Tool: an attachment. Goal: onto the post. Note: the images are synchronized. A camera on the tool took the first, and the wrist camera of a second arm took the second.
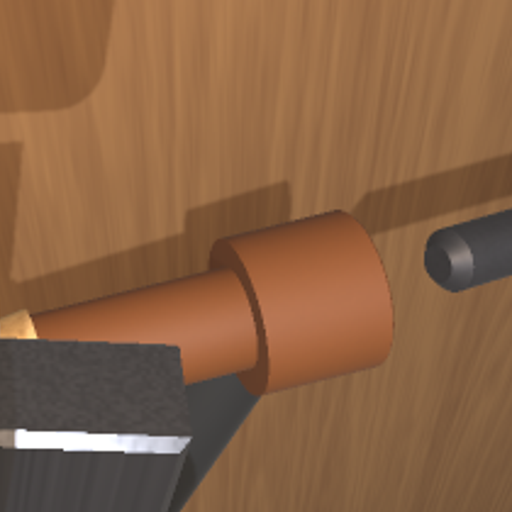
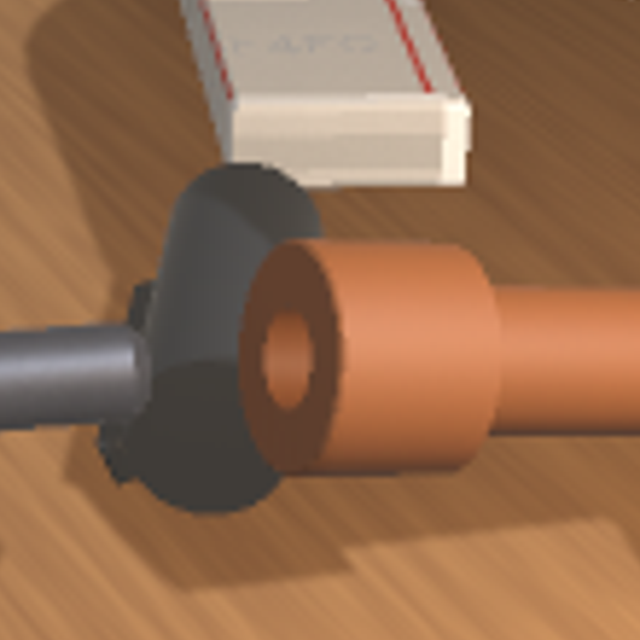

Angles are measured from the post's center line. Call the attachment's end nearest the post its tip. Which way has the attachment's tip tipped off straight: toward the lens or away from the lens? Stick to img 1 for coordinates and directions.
Toward the lens, by 13°.
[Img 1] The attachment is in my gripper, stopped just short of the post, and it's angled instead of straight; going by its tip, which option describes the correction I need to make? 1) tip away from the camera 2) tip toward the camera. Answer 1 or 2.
1
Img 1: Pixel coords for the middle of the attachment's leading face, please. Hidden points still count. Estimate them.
(356, 288)
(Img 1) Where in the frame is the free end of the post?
(437, 263)
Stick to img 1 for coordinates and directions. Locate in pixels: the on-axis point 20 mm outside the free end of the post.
(286, 309)
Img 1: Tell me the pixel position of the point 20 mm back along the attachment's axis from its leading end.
(181, 331)
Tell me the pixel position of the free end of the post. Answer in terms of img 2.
(145, 369)
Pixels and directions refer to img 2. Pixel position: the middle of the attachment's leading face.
(287, 358)
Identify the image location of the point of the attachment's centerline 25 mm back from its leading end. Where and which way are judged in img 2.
(569, 361)
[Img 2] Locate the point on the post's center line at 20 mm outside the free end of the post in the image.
(400, 349)
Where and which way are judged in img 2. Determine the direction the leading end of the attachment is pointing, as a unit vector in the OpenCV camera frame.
[-0.90, 0.05, -0.43]
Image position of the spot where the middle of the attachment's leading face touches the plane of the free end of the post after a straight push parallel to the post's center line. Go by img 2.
(145, 369)
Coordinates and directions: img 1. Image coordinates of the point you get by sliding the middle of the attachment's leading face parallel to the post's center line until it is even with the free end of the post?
(437, 263)
